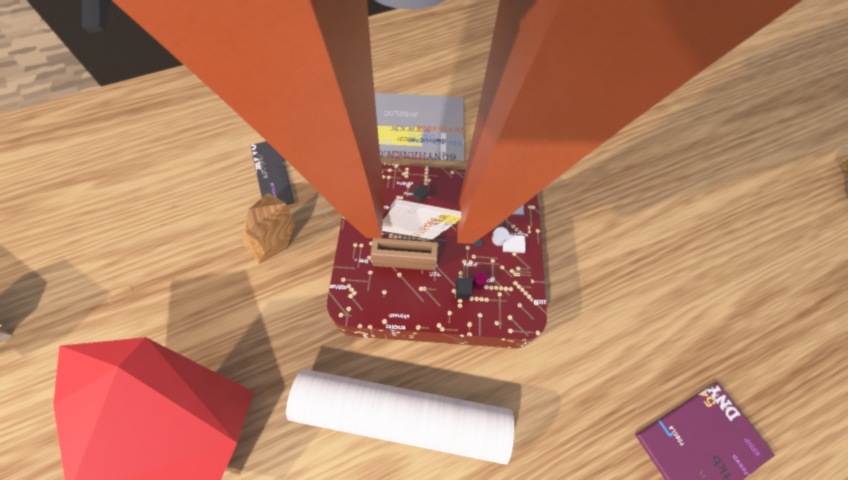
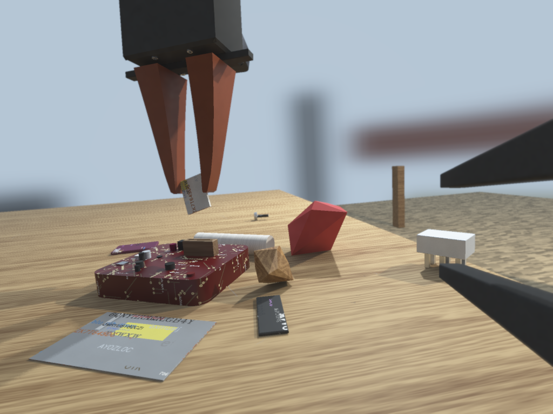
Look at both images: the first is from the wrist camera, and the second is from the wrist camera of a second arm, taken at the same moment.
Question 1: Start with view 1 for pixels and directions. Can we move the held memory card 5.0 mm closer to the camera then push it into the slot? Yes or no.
No. That move goes the wrong way. Tilt the held memory card's top 16.1° left and 13.2° farther from the camera, pivoting on its bottom. Move the held memory card 5.0 mm farther from the camera. Then slide it straight in.
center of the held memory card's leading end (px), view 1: (404, 232)
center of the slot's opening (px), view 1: (404, 248)
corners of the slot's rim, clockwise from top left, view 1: (377, 242), (432, 246), (431, 253), (376, 249)
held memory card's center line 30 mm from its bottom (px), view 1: (428, 210)
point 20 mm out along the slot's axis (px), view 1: (404, 227)
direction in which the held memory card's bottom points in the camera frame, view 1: [-0.31, 0.23, 0.92]
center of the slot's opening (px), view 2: (199, 239)
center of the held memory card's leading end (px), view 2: (199, 210)
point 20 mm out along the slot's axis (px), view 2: (197, 217)
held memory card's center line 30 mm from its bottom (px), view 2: (191, 179)
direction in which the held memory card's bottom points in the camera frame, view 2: [0.29, 0.95, -0.14]
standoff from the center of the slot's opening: 25.7 mm
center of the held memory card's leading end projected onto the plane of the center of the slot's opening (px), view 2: (202, 238)
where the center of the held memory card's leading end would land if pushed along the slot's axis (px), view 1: (404, 257)
